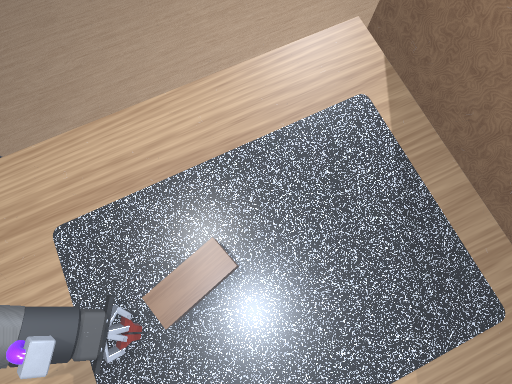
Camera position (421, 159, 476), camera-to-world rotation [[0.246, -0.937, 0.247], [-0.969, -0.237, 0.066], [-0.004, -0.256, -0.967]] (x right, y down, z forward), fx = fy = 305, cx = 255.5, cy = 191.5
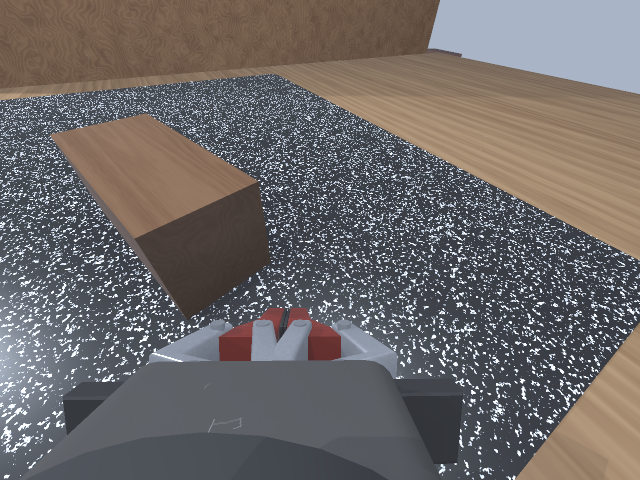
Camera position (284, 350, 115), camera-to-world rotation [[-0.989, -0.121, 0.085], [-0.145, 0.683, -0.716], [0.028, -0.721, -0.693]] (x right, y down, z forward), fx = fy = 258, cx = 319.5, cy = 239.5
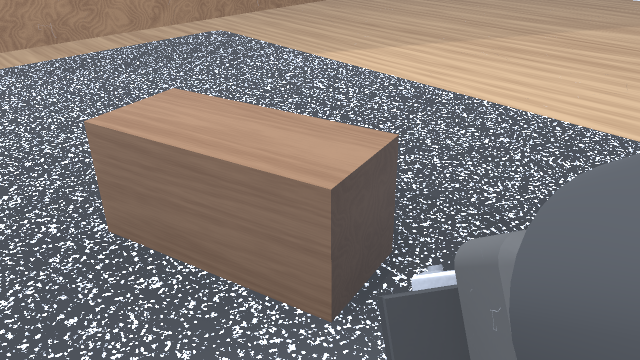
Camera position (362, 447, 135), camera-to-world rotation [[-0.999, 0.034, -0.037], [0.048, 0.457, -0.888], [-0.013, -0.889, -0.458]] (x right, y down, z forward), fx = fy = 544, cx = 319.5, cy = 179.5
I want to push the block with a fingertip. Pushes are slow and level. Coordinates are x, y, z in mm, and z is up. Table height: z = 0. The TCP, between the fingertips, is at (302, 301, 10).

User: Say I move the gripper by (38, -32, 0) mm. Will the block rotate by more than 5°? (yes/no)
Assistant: no

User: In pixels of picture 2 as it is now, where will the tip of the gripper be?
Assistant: (231, 264)
